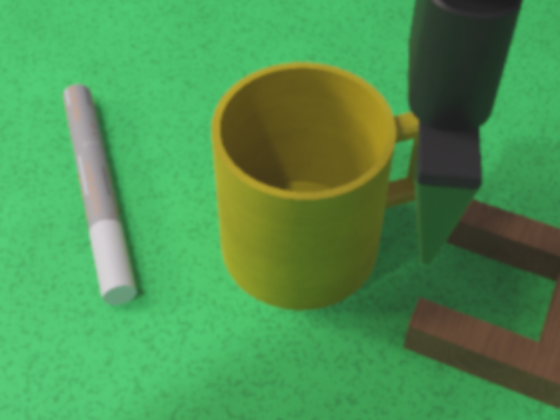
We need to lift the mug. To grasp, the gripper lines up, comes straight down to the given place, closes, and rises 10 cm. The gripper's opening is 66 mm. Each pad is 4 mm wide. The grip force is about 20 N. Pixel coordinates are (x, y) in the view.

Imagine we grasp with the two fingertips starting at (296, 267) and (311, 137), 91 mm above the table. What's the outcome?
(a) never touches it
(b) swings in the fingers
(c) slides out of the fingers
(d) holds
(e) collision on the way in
a
